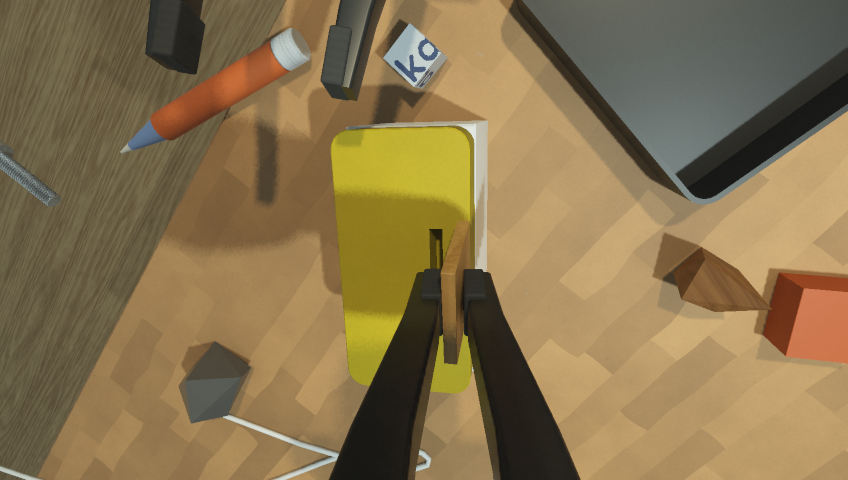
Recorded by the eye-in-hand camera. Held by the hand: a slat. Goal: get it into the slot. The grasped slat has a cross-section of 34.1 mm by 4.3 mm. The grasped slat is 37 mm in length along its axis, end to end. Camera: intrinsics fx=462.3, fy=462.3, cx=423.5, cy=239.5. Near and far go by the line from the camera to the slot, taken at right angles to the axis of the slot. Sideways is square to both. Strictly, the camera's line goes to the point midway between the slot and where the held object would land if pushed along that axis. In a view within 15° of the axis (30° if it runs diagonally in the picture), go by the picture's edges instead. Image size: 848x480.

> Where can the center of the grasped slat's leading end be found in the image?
(464, 261)
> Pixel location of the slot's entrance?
(436, 271)
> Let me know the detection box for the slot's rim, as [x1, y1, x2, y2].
[429, 228, 443, 312]
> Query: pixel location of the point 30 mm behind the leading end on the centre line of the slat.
(452, 307)
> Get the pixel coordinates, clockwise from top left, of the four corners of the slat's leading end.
(457, 220), (469, 220), (470, 299), (459, 298)
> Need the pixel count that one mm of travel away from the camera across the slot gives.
2.3
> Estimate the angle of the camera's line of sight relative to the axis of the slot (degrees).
22 degrees
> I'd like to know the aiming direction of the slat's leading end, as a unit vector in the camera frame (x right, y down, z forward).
[0.20, -0.45, 0.87]
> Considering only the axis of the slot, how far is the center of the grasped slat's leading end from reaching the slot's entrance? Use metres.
0.0057 m
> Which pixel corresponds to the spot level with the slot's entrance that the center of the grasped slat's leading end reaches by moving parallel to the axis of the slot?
(465, 257)
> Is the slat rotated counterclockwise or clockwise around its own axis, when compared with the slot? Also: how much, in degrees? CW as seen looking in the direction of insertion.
Clockwise, 1 degree
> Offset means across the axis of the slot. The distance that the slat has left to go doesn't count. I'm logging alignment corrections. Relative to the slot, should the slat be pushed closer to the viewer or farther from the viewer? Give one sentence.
It should be pushed farther from the viewer.
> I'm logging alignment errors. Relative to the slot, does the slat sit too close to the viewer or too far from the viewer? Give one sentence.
It sits too close to the viewer.
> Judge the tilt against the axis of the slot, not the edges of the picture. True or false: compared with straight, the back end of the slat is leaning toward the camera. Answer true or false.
false
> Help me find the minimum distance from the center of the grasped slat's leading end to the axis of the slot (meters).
0.0133 m
